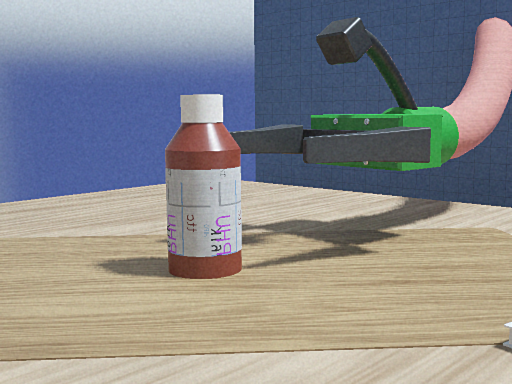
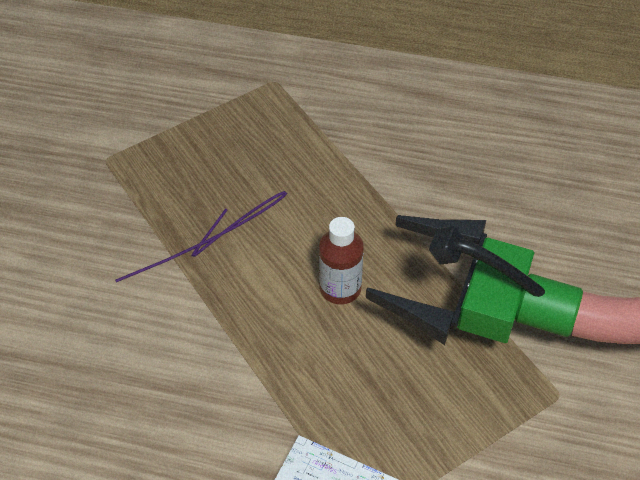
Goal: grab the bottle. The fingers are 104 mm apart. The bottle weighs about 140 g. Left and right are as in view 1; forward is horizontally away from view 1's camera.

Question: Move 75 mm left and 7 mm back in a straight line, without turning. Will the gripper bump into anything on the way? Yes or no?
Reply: Yes
